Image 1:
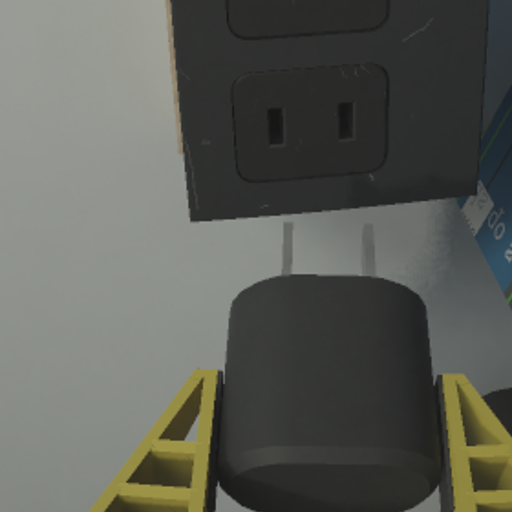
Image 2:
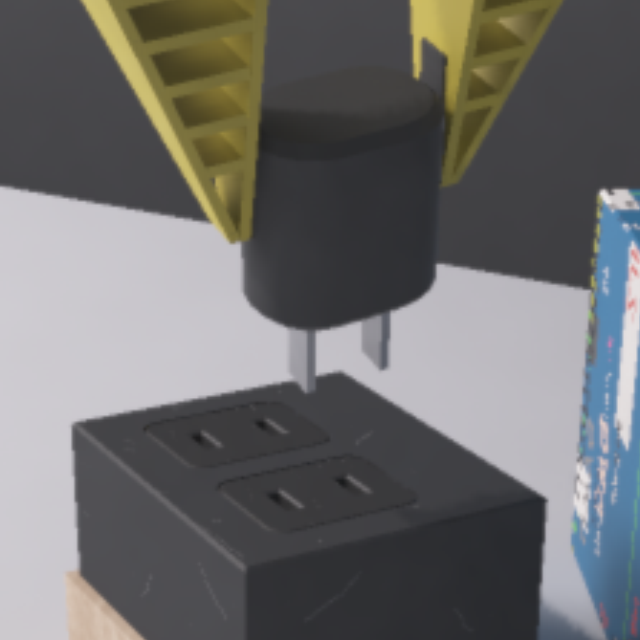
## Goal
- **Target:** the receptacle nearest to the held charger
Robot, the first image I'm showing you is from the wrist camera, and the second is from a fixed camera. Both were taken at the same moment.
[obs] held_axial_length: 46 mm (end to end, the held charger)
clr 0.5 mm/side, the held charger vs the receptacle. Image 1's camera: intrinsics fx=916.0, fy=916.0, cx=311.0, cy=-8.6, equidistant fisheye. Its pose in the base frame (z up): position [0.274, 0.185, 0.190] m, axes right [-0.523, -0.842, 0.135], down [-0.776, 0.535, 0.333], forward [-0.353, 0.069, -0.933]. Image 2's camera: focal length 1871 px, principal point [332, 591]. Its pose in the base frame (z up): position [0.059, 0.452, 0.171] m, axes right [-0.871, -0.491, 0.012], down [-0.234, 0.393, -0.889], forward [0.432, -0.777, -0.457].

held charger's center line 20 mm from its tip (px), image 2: [339, 262]
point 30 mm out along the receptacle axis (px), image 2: [318, 316]

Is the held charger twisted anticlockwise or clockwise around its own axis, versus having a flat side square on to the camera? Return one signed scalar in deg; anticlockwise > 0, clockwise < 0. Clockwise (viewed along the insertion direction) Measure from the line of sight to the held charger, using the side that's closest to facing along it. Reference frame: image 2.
+28
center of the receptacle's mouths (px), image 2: [317, 492]
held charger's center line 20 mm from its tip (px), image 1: [328, 335]
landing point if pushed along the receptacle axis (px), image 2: [336, 510]

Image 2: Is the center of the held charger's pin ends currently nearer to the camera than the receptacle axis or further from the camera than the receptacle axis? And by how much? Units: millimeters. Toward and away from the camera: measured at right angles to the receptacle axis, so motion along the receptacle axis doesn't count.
7 mm nearer

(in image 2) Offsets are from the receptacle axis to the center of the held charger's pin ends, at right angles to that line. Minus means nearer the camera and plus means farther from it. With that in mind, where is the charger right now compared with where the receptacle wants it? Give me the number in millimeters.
-7 mm
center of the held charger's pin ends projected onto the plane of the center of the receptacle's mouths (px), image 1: [308, 162]
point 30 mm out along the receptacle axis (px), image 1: [338, 216]
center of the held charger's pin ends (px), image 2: [338, 371]

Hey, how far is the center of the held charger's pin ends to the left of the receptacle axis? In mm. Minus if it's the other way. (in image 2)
-3

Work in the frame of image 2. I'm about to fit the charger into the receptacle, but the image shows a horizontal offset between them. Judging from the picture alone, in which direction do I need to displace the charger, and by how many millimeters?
Left, 3 mm.
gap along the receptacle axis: 24 mm

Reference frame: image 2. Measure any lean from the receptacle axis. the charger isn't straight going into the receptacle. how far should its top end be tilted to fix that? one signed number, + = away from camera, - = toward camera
+16°

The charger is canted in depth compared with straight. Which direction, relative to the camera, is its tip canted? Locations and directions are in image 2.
Away from the camera
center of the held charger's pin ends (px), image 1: [327, 234]
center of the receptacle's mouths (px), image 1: [311, 125]

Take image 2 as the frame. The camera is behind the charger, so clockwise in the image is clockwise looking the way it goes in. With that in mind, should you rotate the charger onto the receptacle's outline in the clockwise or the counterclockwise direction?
Rotate it in the counterclockwise direction.

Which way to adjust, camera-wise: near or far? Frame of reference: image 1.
Near.
